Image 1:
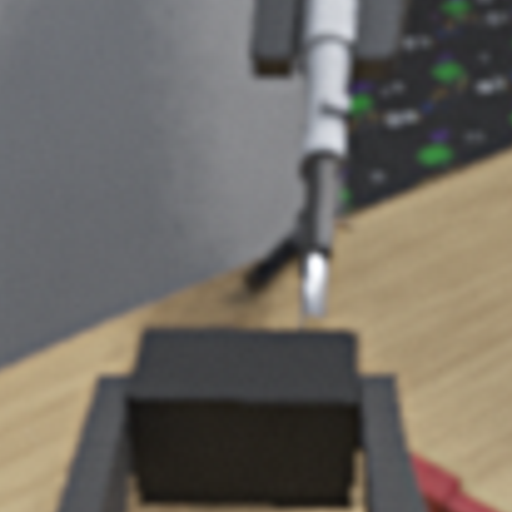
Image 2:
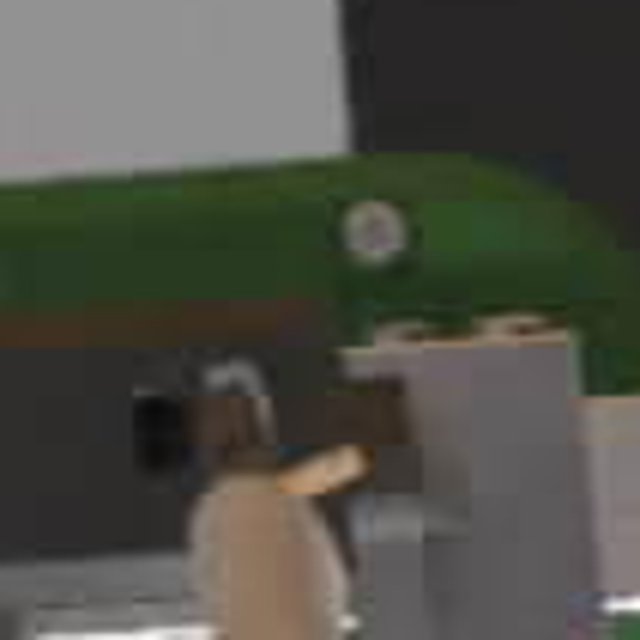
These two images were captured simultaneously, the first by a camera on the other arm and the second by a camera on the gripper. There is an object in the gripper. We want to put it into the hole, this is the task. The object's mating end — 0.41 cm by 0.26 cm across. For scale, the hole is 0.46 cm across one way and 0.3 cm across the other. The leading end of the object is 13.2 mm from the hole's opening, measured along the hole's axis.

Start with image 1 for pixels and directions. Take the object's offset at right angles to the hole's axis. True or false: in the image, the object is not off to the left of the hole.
True
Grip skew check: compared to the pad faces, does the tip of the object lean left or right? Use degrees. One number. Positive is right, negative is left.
2.8
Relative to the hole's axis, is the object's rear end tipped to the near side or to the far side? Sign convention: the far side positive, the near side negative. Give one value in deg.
-19.8
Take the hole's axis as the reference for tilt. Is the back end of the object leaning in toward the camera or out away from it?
toward
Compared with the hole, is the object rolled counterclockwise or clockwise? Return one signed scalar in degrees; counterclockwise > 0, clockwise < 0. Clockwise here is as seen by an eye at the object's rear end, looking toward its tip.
19.8
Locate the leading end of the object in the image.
(312, 323)
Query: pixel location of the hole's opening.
(273, 377)
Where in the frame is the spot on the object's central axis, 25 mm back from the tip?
(319, 185)
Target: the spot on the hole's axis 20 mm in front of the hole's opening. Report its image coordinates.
(281, 290)
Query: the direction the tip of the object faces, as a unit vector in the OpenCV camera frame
[-0.05, 0.85, -0.52]
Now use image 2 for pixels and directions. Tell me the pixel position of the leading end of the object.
(238, 396)
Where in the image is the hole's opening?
(162, 433)
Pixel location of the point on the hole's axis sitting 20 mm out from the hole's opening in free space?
(155, 408)
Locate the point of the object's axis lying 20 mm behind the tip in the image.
(257, 511)
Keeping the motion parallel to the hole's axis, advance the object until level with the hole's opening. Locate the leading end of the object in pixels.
(237, 414)
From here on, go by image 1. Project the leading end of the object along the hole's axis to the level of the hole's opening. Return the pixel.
(309, 383)
